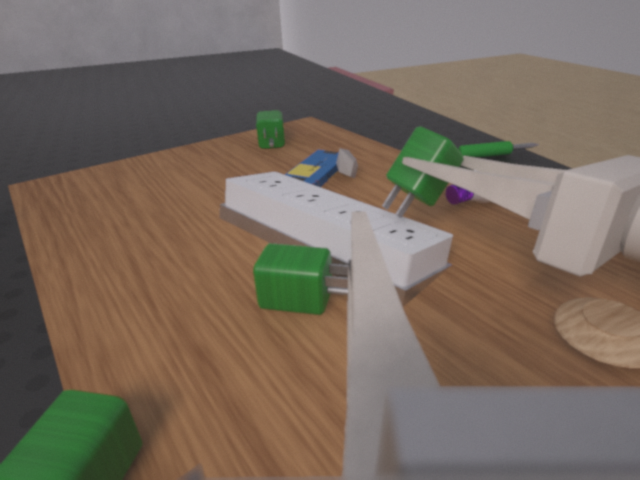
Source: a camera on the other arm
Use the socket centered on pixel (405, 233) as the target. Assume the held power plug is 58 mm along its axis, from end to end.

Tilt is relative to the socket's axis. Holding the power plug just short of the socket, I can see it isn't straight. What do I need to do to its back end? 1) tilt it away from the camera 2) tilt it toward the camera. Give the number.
2

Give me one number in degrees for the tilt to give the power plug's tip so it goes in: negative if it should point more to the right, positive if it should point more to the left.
-23°

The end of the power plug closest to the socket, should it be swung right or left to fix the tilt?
It should be swung right.

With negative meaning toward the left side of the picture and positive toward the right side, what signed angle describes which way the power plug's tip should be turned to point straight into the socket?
+23°

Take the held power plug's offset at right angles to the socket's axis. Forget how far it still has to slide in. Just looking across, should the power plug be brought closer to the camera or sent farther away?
closer

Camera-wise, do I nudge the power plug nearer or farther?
nearer

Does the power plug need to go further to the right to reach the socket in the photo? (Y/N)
Y
